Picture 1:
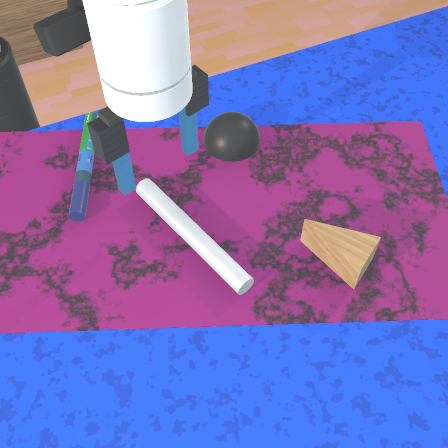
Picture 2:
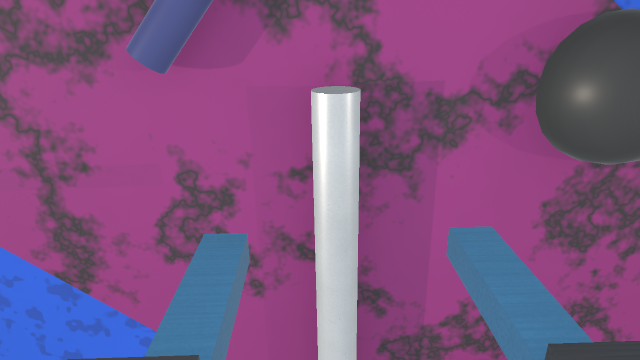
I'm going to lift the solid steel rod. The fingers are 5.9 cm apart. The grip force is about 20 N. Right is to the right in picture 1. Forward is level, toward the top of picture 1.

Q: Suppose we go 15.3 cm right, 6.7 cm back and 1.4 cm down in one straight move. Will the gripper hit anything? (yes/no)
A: no
